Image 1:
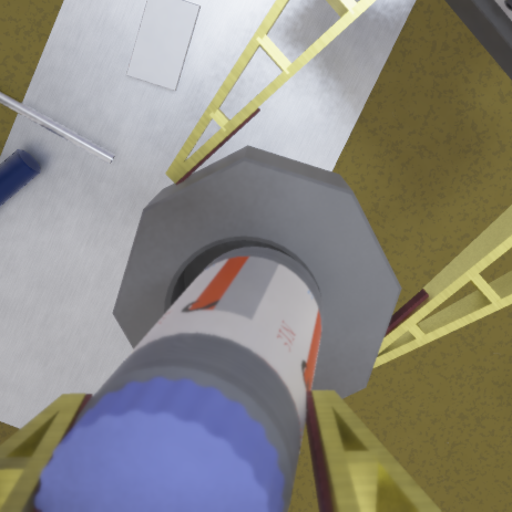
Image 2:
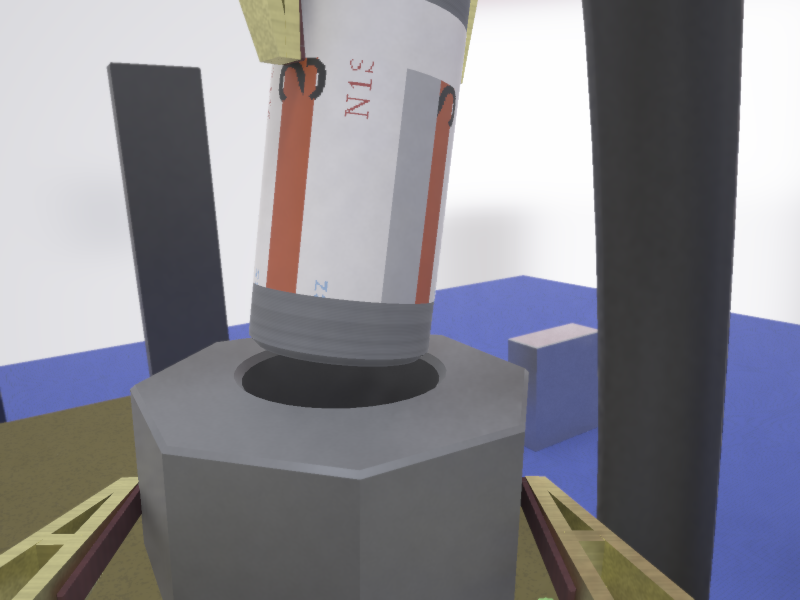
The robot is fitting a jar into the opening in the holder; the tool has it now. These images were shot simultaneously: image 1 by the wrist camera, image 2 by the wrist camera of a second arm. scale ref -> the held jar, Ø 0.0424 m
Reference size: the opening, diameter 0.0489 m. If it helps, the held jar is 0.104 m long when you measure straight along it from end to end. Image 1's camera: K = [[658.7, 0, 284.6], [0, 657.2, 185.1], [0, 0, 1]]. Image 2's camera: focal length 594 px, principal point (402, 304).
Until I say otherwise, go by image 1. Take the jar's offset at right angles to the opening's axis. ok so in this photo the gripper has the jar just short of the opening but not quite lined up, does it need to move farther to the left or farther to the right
farther to the left
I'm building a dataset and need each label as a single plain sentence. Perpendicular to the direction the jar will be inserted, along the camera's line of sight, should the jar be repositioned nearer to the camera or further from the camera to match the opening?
It should be repositioned further from the camera.
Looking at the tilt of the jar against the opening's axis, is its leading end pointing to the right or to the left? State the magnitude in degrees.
8.6° right
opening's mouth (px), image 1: (243, 313)
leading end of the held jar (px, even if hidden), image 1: (257, 309)
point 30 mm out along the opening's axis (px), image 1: (240, 350)
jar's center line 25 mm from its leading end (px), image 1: (242, 340)
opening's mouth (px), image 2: (342, 367)
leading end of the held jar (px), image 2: (339, 347)
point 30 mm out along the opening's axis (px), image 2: (341, 248)
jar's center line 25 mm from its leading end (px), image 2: (350, 242)
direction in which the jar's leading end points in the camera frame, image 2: [-0.11, 0.99, 0.11]
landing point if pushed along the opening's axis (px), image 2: (339, 375)
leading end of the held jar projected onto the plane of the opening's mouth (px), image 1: (257, 302)
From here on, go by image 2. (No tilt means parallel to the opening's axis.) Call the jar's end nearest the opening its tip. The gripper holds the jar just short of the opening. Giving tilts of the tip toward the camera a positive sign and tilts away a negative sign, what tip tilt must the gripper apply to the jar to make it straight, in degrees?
-5.8°
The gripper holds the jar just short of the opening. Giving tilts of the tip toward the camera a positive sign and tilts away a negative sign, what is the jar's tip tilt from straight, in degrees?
+5.8°
